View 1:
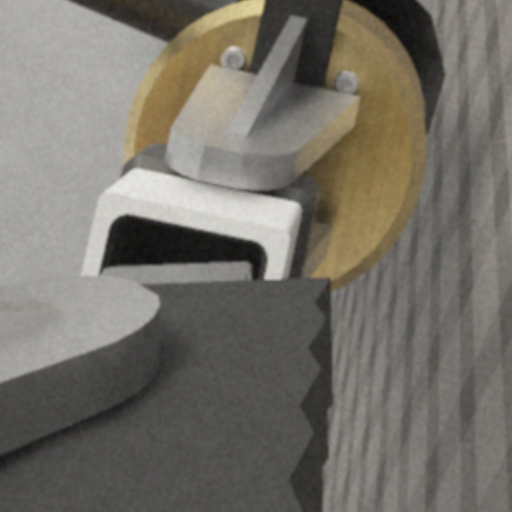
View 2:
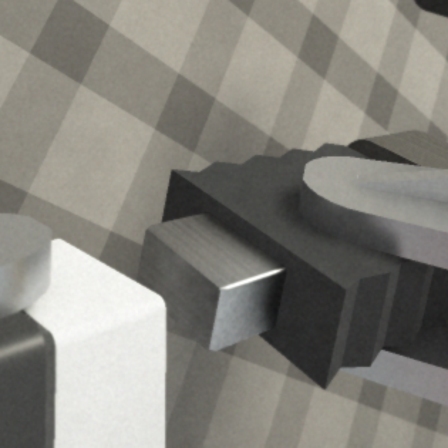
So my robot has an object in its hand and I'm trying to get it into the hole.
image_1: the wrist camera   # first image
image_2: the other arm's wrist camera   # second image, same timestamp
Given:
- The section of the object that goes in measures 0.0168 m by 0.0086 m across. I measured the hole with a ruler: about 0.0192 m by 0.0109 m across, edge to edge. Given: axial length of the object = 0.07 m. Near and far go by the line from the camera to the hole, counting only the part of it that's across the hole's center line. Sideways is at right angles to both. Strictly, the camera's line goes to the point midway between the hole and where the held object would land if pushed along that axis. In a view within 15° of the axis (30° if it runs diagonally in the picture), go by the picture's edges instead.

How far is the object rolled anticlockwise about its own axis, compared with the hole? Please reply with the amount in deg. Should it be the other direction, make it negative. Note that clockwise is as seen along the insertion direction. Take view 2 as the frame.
13
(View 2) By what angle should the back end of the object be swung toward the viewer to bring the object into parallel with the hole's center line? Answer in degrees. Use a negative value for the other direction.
4
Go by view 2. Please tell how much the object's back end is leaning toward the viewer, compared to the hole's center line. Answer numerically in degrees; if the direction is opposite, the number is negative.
-4
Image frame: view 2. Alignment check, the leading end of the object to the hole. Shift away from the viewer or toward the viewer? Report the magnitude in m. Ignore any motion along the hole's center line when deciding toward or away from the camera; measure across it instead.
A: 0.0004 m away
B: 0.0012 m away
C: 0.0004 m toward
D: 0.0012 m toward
D
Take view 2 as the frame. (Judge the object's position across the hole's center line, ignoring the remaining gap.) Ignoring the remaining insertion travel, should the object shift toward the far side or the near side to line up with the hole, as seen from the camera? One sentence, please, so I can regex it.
It should shift toward the near side.
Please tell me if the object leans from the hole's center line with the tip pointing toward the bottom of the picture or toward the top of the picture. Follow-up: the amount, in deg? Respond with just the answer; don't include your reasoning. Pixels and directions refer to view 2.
Up, 1°
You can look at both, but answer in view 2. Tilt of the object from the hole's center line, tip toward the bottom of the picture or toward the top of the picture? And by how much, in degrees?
Up, 1°
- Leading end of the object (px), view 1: (179, 299)
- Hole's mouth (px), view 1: (181, 276)
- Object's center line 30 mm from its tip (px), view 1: (103, 459)
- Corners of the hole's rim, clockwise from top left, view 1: (118, 218), (263, 249), (245, 335), (98, 303)
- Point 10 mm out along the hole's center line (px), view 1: (159, 307)
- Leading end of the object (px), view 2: (175, 286)
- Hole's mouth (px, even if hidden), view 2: (104, 338)
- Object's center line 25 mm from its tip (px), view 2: (305, 246)
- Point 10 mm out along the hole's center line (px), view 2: (175, 313)
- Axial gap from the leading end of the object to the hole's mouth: 0.0117 m
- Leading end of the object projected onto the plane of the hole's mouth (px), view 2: (93, 313)
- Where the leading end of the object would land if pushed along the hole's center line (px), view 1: (203, 264)
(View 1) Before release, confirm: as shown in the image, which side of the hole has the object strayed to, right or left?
Right
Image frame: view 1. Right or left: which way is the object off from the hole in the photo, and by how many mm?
Right, 2.8 mm
